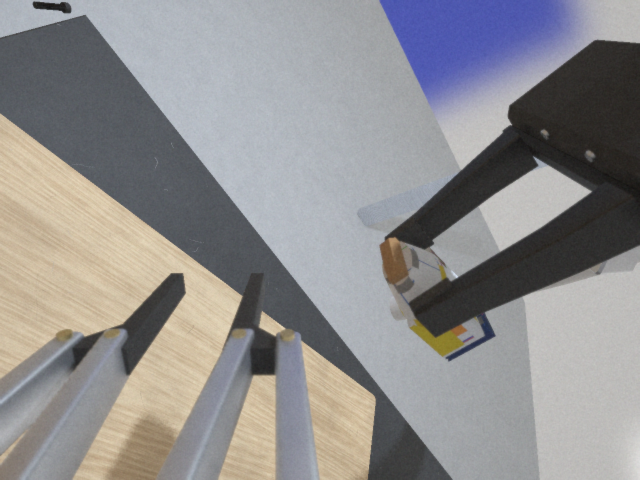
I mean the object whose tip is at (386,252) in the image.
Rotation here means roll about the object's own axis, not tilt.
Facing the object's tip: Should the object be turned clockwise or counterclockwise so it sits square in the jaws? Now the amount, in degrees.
5 degrees counterclockwise
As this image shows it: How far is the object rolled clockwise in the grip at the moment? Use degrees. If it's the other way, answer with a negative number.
+5
